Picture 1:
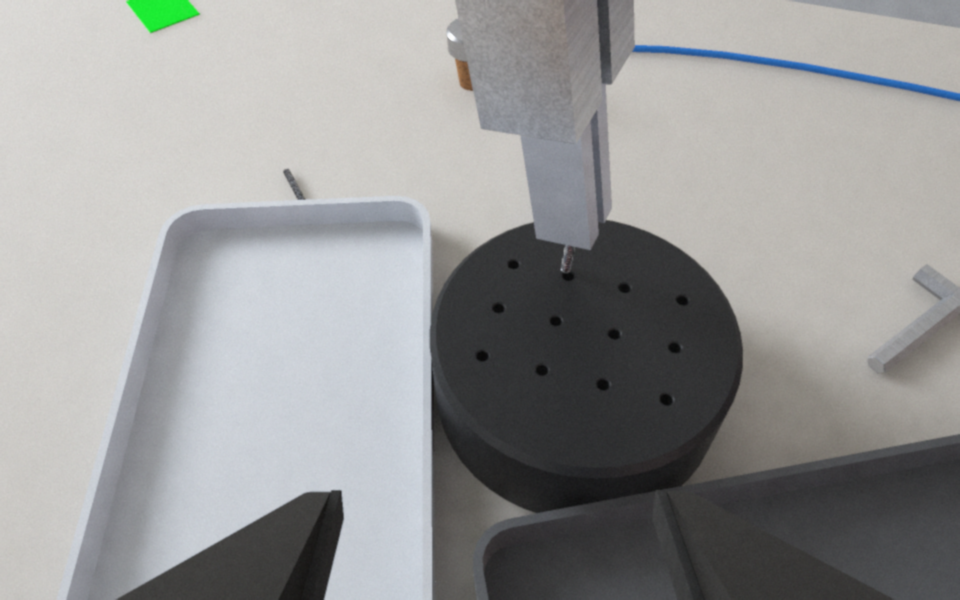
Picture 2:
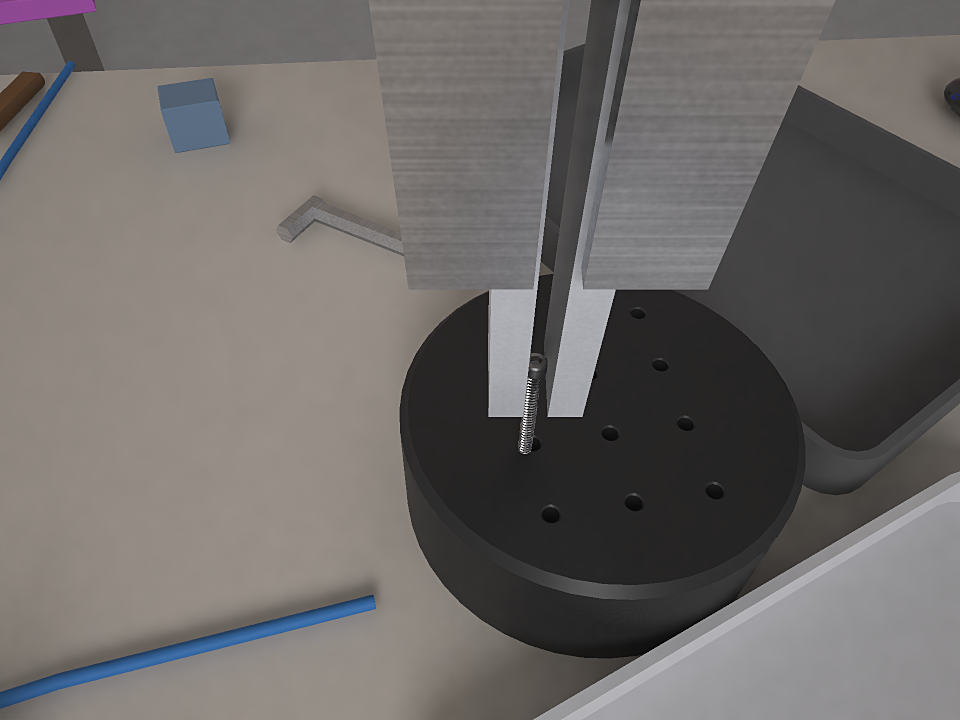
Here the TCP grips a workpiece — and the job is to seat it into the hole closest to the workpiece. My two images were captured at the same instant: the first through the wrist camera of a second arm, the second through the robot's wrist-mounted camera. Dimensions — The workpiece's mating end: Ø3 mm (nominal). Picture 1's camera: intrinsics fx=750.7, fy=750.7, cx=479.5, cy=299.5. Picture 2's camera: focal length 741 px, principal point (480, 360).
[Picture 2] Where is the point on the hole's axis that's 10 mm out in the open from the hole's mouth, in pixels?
(536, 415)
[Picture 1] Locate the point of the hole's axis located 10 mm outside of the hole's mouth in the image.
(571, 254)
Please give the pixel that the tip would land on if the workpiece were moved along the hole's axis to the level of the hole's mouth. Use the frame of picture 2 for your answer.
(524, 449)
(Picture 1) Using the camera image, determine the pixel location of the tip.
(565, 269)
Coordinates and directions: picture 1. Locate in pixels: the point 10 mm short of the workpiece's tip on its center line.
(569, 249)
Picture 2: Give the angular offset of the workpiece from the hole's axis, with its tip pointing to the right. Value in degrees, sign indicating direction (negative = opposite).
0
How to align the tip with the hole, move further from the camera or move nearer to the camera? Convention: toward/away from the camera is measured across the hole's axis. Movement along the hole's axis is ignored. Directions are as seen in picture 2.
further
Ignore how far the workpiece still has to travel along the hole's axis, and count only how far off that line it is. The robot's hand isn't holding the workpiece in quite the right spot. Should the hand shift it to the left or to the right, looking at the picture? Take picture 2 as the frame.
It should shift it to the right.
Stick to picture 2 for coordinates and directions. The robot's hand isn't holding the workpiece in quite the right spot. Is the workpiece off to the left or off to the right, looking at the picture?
It's off to the left.
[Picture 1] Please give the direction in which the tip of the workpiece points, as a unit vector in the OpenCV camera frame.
[-0.02, 0.57, 0.82]
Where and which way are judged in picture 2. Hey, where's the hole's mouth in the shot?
(532, 443)
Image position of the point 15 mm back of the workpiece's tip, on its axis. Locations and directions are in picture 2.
(530, 402)
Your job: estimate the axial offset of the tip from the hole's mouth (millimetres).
0.2 mm
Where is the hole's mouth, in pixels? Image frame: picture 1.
(568, 275)
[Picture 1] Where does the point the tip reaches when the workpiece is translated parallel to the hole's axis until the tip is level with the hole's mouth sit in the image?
(565, 269)
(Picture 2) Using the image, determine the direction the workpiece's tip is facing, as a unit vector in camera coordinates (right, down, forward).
[-0.03, 0.70, 0.72]
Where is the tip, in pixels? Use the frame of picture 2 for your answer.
(524, 449)
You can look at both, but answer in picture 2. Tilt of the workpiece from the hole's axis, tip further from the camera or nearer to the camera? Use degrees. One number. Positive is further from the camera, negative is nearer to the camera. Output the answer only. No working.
-3
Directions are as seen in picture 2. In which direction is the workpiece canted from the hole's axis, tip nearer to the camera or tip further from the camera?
nearer
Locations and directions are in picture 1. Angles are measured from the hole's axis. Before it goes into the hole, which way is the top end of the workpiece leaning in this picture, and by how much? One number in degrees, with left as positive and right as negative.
-3°
